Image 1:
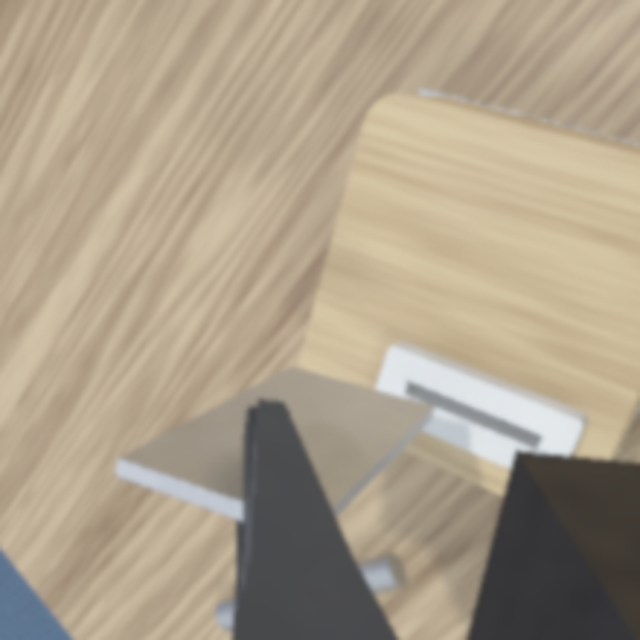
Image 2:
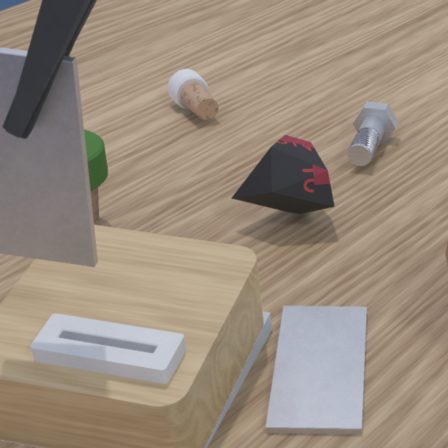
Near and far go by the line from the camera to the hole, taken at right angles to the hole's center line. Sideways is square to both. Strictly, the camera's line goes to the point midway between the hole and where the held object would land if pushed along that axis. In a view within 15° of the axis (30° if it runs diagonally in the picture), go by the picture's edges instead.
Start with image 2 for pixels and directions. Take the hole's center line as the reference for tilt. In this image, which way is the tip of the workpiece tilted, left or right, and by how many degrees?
Left, 6 degrees

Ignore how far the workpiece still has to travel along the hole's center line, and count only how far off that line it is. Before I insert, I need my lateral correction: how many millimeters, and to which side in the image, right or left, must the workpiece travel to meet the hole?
11.8 mm, right

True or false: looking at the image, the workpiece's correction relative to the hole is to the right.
True

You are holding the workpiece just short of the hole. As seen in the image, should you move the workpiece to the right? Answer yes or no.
Yes

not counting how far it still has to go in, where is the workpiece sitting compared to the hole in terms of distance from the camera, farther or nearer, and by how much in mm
farther, 14.6 mm

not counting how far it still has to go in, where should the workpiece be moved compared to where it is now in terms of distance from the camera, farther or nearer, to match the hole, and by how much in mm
nearer, 14.6 mm

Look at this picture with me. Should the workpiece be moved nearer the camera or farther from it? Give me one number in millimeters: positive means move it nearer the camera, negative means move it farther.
+14.6 mm

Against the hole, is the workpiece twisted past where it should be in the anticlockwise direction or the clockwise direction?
anticlockwise
